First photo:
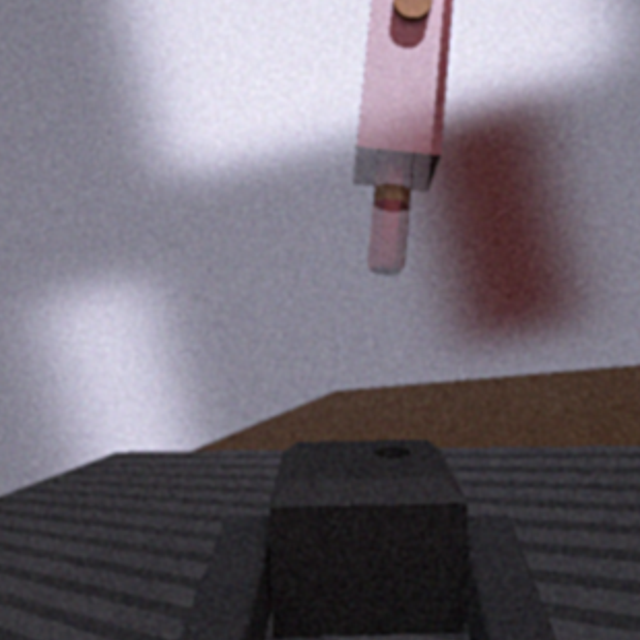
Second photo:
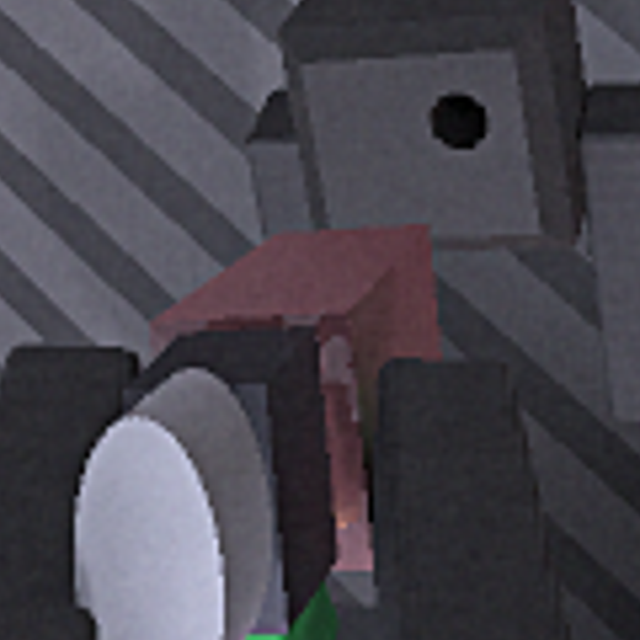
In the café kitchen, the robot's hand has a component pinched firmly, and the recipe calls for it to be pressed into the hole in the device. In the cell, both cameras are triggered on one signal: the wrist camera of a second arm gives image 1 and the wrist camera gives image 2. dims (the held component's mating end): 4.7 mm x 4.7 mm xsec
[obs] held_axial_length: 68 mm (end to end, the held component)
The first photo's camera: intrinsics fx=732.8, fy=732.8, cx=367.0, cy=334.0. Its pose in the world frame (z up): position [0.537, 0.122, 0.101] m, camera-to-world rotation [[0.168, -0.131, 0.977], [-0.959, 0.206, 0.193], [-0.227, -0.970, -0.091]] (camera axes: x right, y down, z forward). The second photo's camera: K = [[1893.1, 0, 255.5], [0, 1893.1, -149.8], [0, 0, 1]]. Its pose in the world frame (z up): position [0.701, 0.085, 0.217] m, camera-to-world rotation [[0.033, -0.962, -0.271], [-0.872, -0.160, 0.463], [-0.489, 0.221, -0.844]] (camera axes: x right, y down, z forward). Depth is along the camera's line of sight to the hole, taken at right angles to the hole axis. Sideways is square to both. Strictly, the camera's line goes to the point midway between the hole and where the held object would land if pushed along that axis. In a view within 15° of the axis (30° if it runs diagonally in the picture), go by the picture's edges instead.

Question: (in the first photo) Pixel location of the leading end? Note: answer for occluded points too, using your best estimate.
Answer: (385, 271)
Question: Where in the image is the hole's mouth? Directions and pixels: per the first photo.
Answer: (392, 452)
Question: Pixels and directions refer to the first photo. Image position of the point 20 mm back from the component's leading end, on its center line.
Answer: (398, 126)
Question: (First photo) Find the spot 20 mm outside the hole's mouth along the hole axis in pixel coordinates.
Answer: (391, 307)
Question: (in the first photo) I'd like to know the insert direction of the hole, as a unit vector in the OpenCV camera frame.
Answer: [0.01, 0.99, 0.13]
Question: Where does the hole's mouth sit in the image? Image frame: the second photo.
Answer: (458, 121)
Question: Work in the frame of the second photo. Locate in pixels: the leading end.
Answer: (389, 289)
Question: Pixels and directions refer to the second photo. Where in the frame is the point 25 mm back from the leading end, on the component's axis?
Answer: (332, 357)
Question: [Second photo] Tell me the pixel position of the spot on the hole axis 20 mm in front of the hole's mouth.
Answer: (411, 221)
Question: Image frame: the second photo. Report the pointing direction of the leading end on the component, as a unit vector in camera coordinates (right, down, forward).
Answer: [0.21, 0.06, 0.98]
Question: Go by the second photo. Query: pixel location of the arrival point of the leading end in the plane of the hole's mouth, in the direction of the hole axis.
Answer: (451, 155)
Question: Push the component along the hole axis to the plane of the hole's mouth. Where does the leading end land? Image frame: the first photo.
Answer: (385, 459)
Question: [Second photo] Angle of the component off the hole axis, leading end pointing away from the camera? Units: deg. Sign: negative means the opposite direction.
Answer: 18.0
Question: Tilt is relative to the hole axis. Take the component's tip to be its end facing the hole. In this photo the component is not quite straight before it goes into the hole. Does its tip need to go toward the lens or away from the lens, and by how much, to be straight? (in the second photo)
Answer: Toward the lens, 18.0°
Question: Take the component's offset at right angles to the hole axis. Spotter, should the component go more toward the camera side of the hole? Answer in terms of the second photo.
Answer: Yes
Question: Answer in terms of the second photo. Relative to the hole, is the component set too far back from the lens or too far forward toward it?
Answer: Too far back from the lens, 3 mm.
